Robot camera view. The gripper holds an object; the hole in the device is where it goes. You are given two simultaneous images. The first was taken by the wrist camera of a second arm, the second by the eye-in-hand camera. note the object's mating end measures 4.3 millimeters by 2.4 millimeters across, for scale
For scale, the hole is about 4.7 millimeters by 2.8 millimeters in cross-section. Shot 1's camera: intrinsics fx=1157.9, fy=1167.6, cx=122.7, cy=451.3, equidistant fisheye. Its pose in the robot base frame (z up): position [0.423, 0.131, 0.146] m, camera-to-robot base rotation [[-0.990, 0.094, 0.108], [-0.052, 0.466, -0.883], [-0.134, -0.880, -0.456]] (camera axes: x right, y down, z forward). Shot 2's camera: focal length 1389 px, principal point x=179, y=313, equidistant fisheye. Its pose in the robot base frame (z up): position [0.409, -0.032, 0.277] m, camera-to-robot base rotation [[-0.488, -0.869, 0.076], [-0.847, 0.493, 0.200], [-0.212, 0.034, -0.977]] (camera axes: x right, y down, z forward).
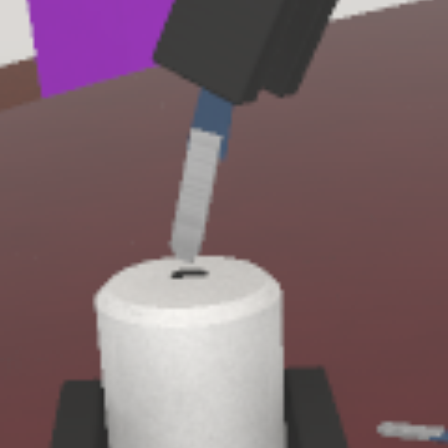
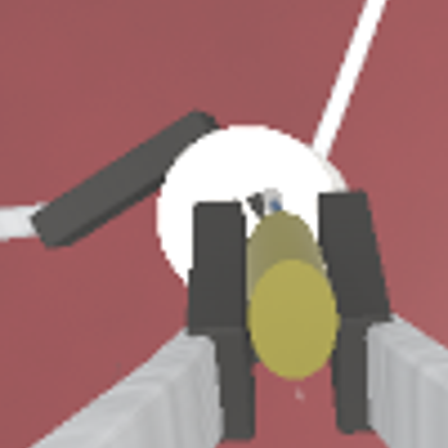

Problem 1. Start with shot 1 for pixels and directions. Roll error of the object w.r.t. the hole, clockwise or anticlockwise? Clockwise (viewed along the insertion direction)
clockwise

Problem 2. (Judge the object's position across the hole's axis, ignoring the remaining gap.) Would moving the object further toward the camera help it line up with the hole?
Yes

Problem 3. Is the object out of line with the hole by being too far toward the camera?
No
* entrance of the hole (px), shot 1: x=189, y=273
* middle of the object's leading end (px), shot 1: x=185, y=259
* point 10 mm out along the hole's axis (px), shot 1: x=184, y=198
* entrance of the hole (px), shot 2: x=264, y=207
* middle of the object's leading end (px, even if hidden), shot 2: x=272, y=199
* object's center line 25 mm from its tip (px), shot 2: x=279, y=241
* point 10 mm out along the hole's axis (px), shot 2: x=255, y=207
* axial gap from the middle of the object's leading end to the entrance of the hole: 1.4 mm
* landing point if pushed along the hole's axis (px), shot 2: x=273, y=199
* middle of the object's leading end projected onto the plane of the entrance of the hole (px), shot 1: x=186, y=269
